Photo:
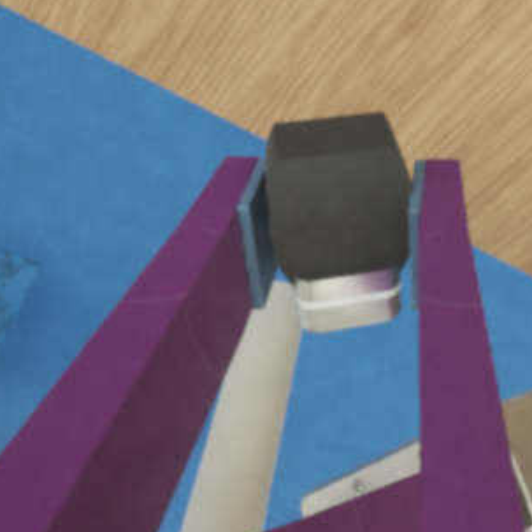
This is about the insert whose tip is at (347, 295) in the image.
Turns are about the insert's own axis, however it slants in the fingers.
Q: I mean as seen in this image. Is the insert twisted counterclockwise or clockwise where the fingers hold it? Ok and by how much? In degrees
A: Counterclockwise, 15 degrees
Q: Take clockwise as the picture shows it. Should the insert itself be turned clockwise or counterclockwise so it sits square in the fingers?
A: Clockwise
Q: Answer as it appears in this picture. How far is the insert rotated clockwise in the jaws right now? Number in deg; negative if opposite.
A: -15
